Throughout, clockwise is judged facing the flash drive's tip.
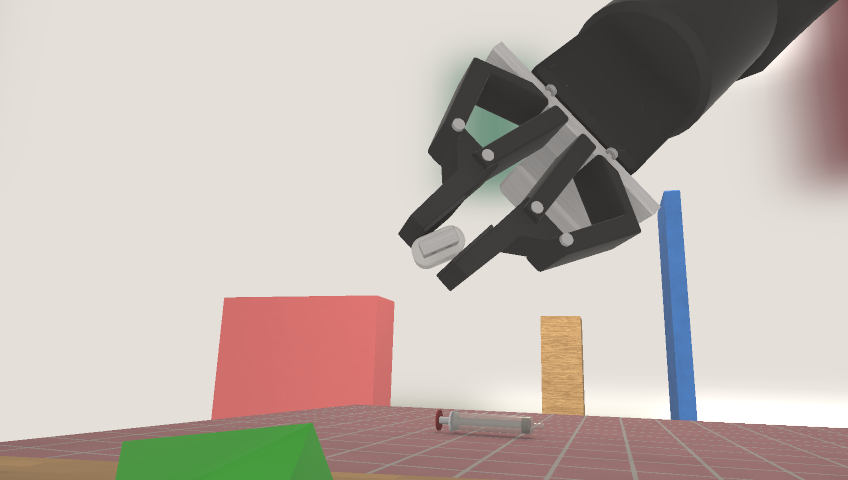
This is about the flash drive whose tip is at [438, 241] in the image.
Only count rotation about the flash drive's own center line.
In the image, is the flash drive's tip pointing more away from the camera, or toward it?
Toward

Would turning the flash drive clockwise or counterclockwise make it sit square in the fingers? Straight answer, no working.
Counterclockwise
